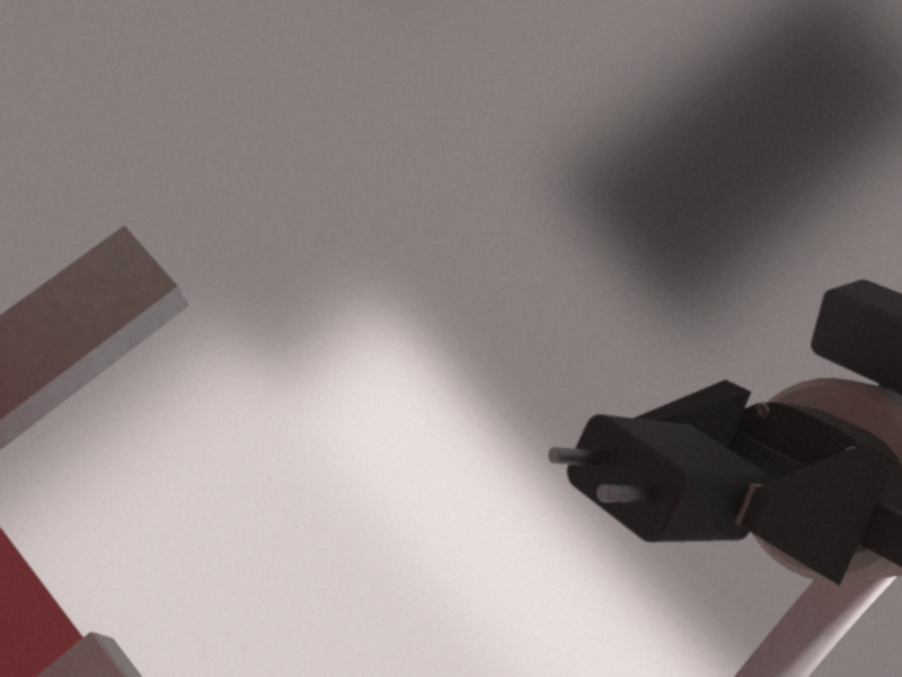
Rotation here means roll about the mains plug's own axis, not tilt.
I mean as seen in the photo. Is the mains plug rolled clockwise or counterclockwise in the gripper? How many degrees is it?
4° clockwise
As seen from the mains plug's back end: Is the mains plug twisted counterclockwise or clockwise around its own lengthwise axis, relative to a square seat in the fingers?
Counterclockwise
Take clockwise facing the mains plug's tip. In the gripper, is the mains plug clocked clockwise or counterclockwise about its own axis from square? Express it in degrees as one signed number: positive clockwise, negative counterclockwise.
4
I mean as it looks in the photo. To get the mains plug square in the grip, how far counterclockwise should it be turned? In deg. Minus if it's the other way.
4
